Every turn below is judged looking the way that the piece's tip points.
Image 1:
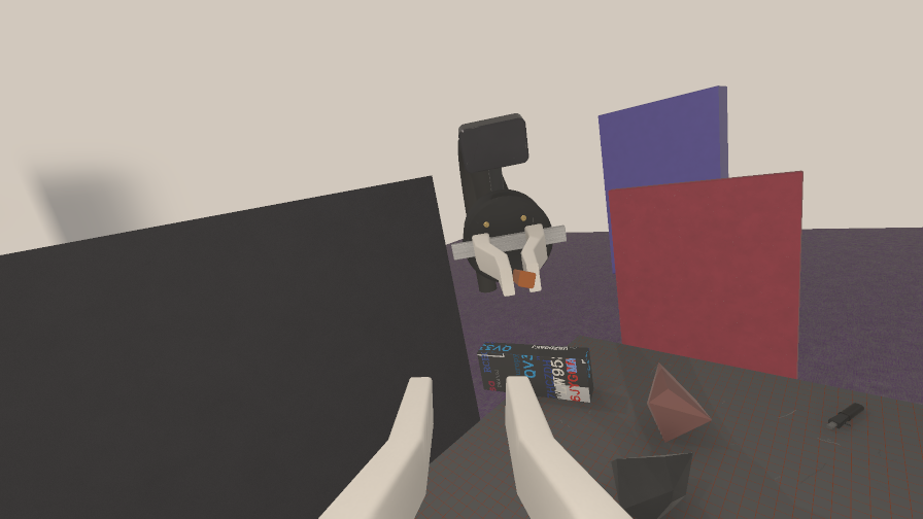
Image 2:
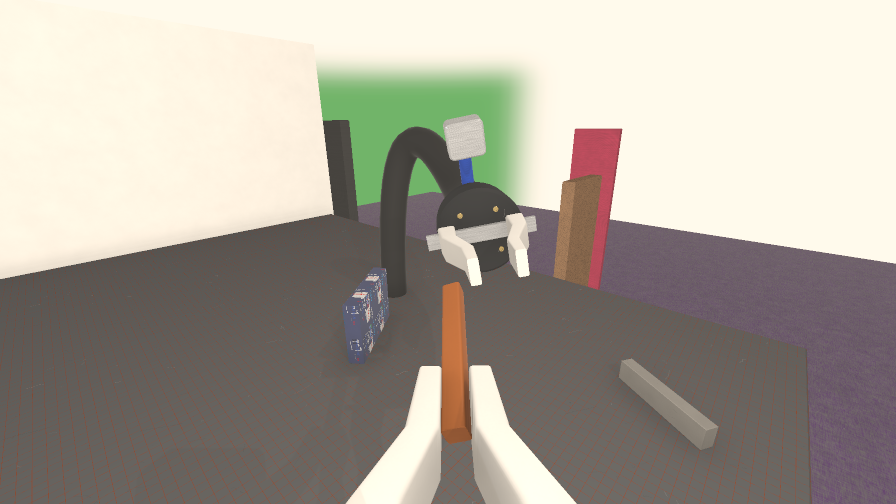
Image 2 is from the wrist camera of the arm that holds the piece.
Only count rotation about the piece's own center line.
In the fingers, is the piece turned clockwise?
no
